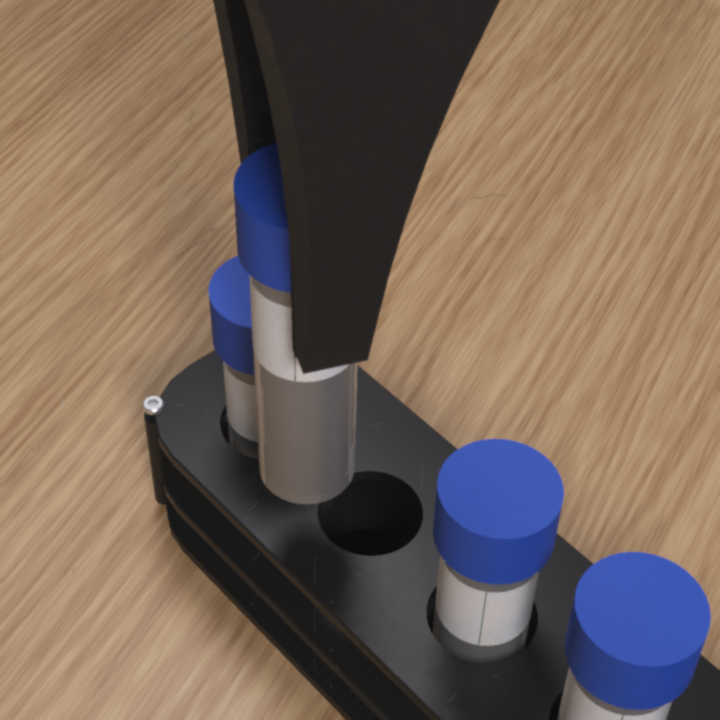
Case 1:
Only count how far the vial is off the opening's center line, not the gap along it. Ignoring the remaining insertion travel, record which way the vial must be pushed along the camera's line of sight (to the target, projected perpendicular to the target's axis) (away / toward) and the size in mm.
Away, 5 mm

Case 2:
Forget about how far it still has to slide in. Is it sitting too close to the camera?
Yes

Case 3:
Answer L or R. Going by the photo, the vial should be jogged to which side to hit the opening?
R
